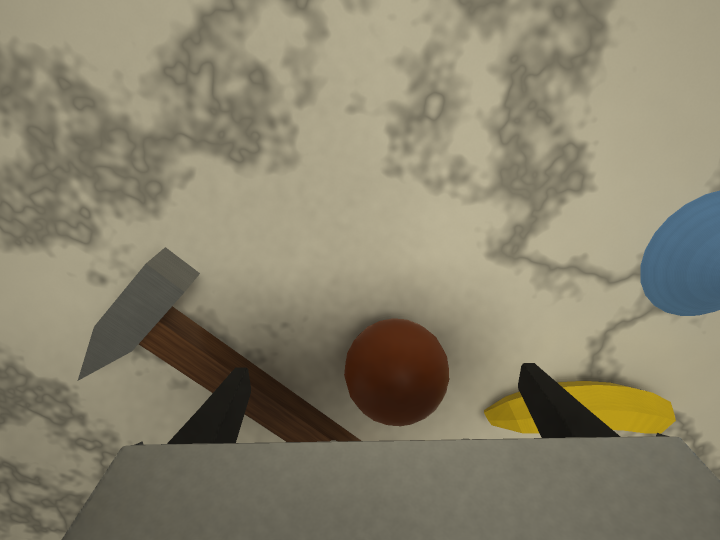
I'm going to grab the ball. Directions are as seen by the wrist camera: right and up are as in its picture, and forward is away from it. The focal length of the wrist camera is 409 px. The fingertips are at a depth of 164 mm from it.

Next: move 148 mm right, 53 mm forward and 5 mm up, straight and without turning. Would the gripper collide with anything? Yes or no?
Yes
